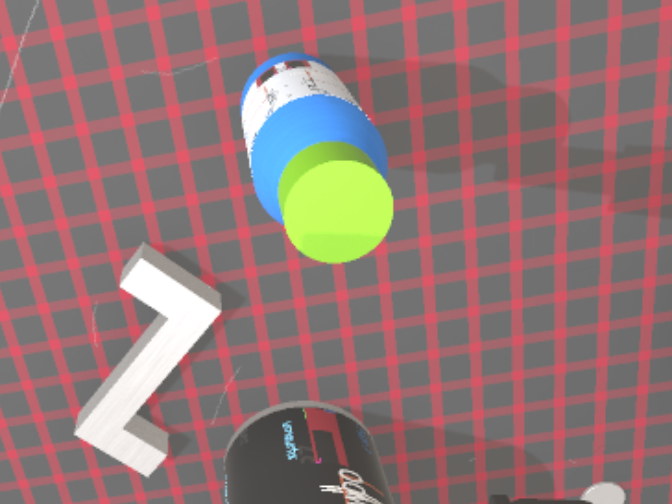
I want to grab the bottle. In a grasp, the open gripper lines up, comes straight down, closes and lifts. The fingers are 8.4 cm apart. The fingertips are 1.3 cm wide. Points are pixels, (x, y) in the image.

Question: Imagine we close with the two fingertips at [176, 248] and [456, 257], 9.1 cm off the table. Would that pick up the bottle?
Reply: No.
